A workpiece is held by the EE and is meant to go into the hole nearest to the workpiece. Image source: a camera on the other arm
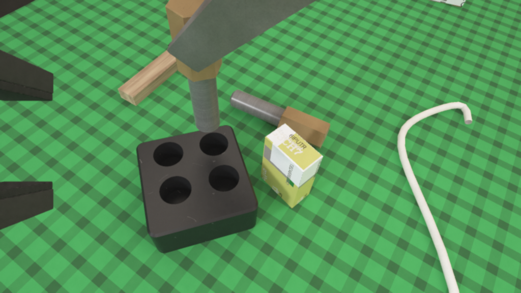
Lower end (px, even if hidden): (208, 125)
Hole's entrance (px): (213, 143)
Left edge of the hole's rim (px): (199, 145)
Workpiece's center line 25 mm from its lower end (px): (204, 95)
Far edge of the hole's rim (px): (212, 132)
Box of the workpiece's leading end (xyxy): [199, 118, 216, 131]
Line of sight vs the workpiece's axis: 40°
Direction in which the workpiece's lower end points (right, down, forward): [-0.04, 0.58, 0.81]
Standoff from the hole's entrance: 21 mm
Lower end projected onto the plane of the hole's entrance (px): (210, 145)
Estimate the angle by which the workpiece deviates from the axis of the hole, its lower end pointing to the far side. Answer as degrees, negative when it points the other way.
-1
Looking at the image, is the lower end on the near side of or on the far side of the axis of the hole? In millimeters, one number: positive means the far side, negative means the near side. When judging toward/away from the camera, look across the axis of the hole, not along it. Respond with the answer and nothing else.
-1
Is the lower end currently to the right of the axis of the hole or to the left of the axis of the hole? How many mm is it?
2 mm left
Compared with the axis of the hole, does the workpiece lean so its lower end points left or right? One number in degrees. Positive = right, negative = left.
+1
